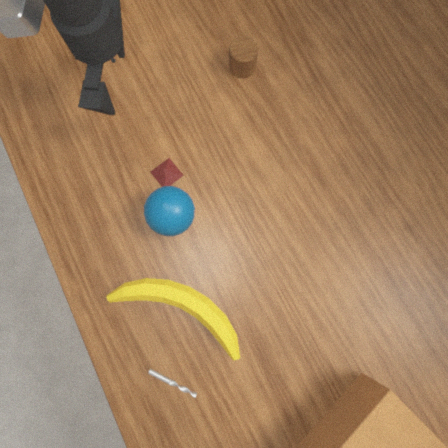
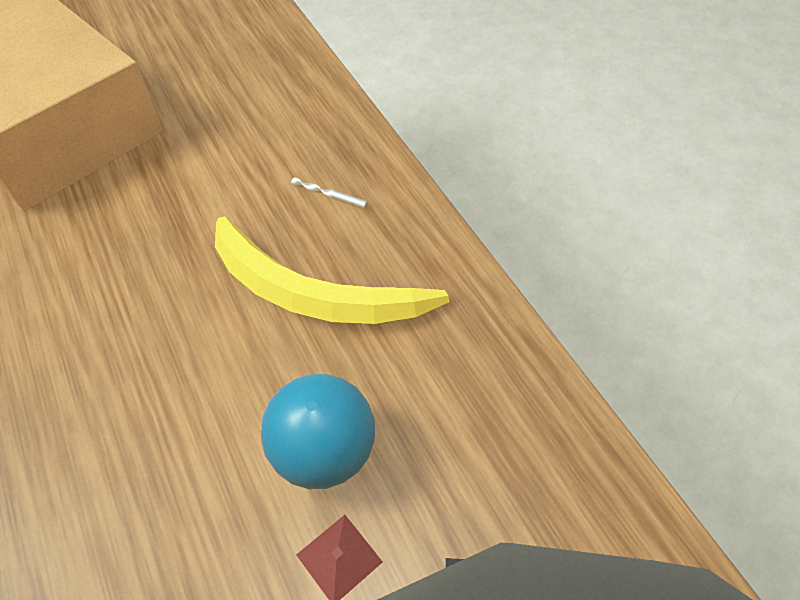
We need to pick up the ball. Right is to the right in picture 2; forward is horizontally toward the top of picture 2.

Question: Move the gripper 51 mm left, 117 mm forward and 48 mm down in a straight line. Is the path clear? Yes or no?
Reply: No
